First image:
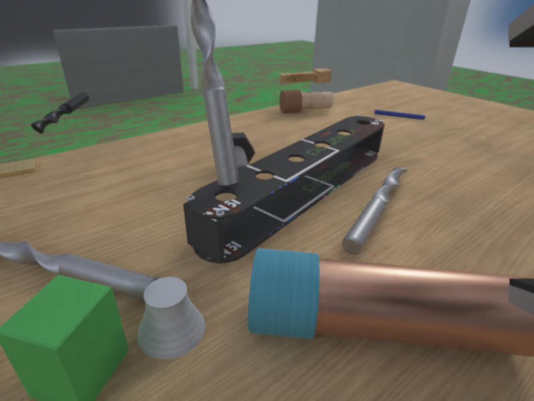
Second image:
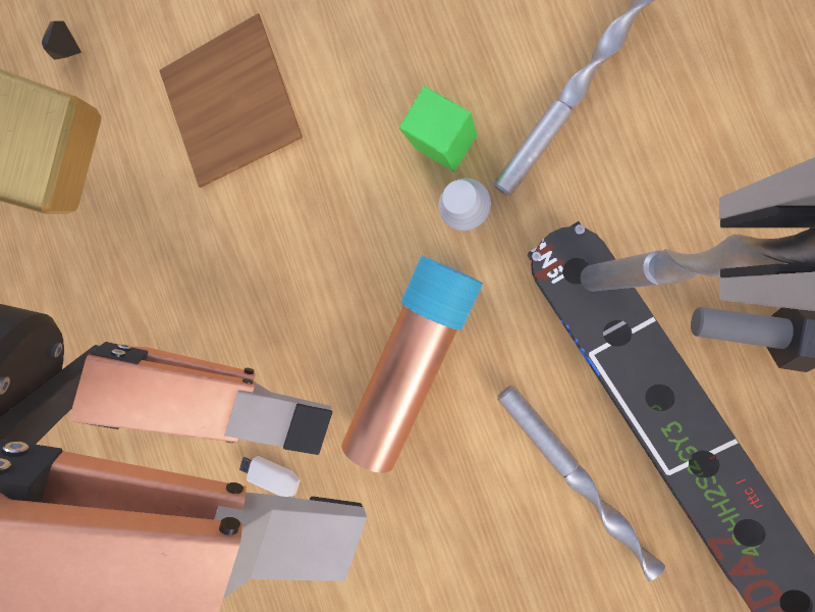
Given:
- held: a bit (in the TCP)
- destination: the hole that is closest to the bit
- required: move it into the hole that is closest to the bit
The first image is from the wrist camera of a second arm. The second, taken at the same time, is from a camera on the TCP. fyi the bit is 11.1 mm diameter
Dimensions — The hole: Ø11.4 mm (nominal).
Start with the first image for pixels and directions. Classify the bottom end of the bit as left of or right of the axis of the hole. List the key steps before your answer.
Leading end at (229, 184), hole at (225, 195)
Gap along the axis ≈ 2.8 mm
Pushed straight in, it lands at (229, 189)
Its miss has a component of 3.5 px right
Scale that way ≈ 1.93 px/mm
Offset = 3.5 / 1.93 = 1.8 mm
Answer: right
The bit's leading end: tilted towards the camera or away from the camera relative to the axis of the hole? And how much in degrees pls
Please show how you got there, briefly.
If it were straight, the bit would be seen about 61° from end-on
It's seen about 77° from end-on
Its rear end leans 77 - 61 = 16° away from the camera, so its leading end points towards the camera
Answer: 16° towards
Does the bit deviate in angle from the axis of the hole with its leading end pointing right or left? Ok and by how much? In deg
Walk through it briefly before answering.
Leading end at (229, 184)
50 mm back along its center line: (213, 85)
If it were straight, that would be at (225, 87)
The difference has a component of 12.8 px left
At about 2.14 px/mm, that's 12.8 / 2.14 = 6.0 mm
Its rear end leans asin(6.0 / 50) = 7° that way, so its leading end points right
Answer: 7° right
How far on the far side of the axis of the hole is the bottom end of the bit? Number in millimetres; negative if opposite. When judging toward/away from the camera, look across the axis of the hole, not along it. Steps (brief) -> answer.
Leading end at (229, 184), hole at (225, 195)
Gap along the axis ≈ 2.8 mm
Pushed straight in, it lands at (229, 189)
Its miss has a component of 6.2 px away from the camera
Scale that way ≈ 0.95 px/mm
Offset = 6.2 / 0.95 = 6.5 mm
Answer: +6.5
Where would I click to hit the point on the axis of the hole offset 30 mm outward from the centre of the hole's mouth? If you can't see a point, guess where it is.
(223, 140)
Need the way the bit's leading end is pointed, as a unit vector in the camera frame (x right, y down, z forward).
[0.13, 0.95, 0.28]
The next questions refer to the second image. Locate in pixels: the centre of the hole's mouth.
(576, 271)
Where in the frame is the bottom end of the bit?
(592, 278)
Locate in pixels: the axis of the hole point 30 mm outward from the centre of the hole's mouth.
(586, 269)
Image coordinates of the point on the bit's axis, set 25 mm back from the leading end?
(623, 273)
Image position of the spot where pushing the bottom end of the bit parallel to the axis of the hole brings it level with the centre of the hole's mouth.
(590, 278)
